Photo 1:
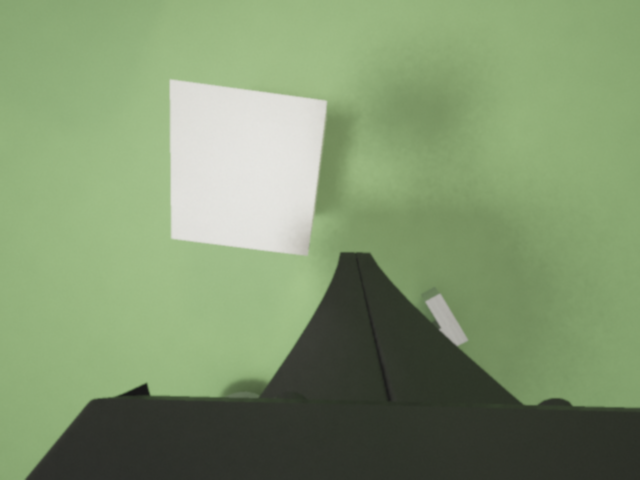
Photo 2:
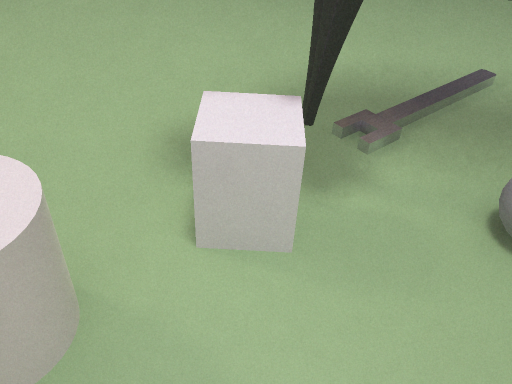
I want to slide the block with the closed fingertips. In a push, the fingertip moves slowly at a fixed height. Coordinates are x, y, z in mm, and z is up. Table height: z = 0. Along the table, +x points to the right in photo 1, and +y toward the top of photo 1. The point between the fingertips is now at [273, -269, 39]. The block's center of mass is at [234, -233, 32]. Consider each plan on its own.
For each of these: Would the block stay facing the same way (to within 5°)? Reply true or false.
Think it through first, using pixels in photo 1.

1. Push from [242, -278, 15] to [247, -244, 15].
Center of mass: [263, 167]
Path: [289, 256] to [296, 189]
Looking along the push, its line passes 13 mm right of the center of mass.
Pushing on the right turns it counterclockwise.
Answer: false

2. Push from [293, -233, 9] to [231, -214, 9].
Center of mass: [263, 167]
Path: [394, 164] to [264, 122]
Looking along the push, its line passes 17 mm right of the center of mass.
Pushing on the right turns it counterclockwise.
Answer: false

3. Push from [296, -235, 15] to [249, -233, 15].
Center of mass: [263, 167]
Path: [402, 169] to [302, 165]
The line of the push goes through the center of mass.
That leaves almost no lever to turn it.
Answer: true
